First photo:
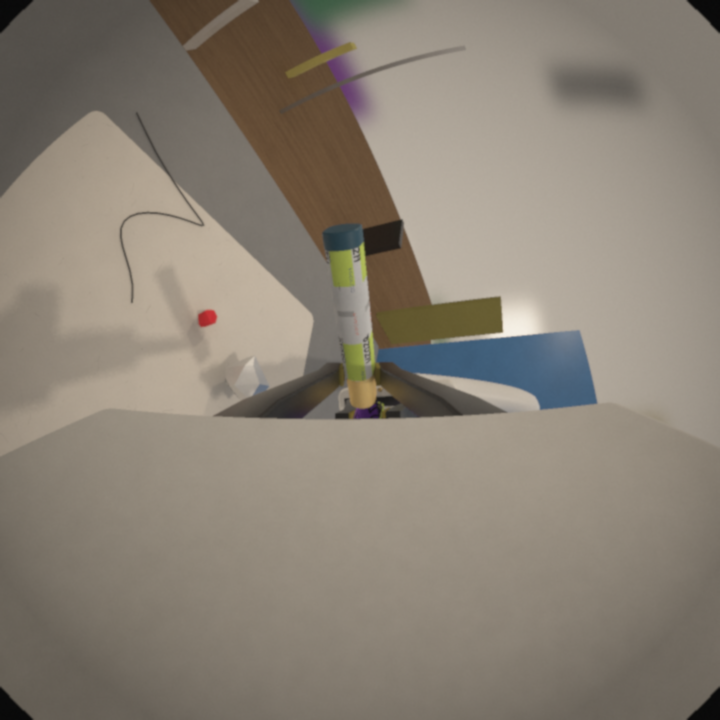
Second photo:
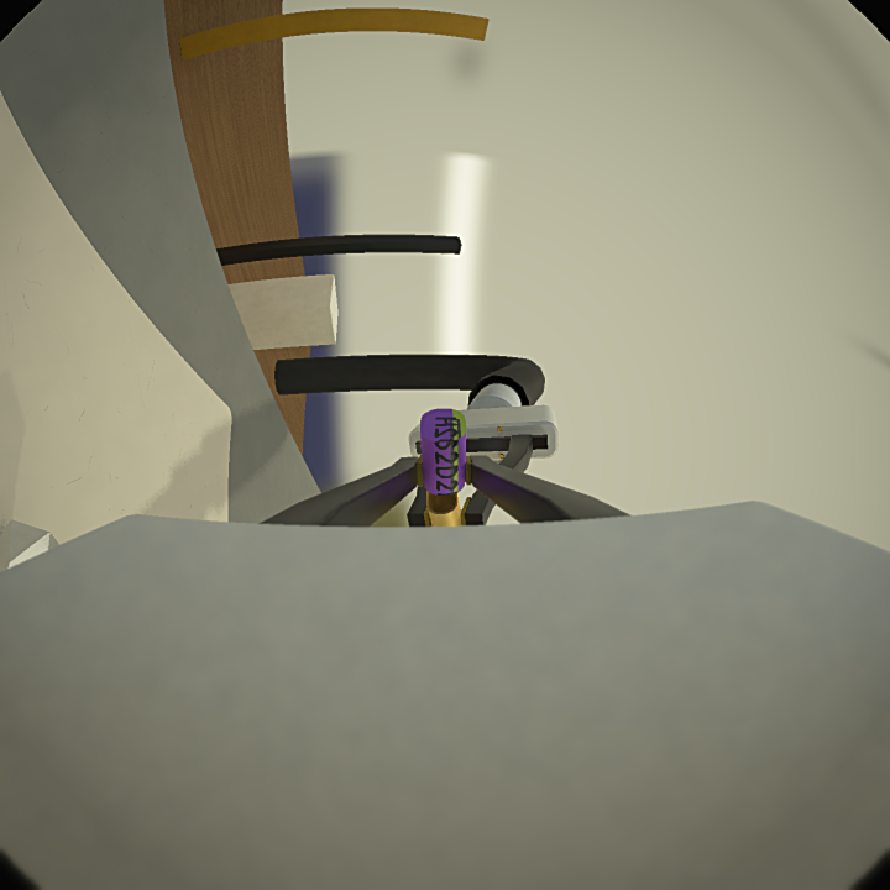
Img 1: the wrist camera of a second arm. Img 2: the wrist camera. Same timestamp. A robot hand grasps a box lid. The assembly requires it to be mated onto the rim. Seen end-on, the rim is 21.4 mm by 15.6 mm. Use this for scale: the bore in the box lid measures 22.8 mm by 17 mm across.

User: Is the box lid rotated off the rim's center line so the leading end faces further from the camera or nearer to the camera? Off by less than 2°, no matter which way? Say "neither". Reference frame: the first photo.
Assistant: further
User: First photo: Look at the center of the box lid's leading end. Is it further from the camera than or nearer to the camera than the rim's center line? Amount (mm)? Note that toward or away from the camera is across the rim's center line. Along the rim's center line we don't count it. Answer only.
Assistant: nearer, 3.1 mm
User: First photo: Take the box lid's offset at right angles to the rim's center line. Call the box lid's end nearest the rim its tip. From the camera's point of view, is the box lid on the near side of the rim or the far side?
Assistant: The near side.
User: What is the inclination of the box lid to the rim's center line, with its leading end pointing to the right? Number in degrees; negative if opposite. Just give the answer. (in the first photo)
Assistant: -5
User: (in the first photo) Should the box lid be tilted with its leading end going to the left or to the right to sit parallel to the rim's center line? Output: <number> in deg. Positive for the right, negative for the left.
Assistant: 5
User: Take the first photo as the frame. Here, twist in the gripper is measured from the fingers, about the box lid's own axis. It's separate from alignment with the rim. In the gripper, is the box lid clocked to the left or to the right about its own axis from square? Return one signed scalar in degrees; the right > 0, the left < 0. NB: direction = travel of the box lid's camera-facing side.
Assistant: 0
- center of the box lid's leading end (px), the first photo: [368, 412]
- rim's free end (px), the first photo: [363, 396]
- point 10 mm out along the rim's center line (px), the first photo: [365, 407]
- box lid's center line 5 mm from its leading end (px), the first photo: [370, 418]
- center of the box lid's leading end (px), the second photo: [444, 477]
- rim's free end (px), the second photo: [441, 496]
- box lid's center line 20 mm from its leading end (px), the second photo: [443, 444]
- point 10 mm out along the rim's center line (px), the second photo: [439, 484]
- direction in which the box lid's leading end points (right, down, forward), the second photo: [0.01, 0.79, 0.61]
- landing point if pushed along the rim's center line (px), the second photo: [447, 492]
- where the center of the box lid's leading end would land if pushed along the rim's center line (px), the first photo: [367, 399]
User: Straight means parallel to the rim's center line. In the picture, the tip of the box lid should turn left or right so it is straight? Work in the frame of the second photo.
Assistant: right
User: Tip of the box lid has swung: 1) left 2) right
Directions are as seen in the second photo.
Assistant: 1
